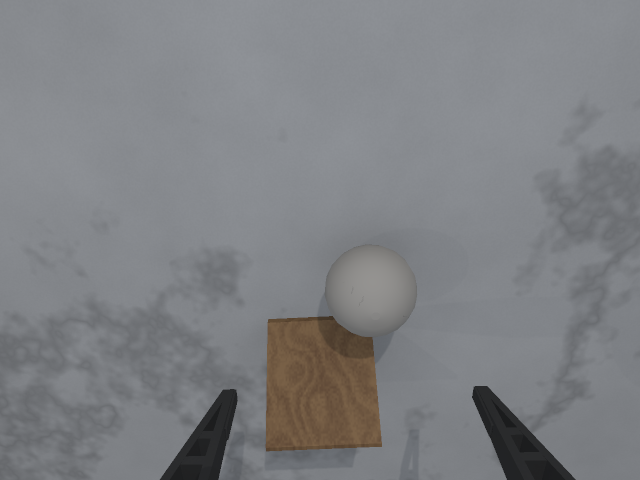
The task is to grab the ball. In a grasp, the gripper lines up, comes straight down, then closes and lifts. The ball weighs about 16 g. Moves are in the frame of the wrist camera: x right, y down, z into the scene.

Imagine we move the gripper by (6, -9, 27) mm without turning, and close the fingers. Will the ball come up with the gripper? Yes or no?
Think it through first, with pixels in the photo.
Open fingertips: (263, 351) and (464, 348)
Their height above the table: 21 mm
Way in: clear.
Between the pads: nothing. They close 7 mm to the side of it.
Answer: No

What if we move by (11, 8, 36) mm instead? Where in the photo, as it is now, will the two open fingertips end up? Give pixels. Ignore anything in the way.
(276, 383) and (468, 380)

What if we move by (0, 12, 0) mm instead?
(237, 427) and (472, 424)

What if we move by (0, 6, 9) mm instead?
(241, 401) and (464, 398)

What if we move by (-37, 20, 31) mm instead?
(165, 415) and (361, 412)

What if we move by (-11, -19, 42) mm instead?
(231, 319) and (416, 316)

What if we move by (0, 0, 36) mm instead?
(252, 365) and (443, 362)
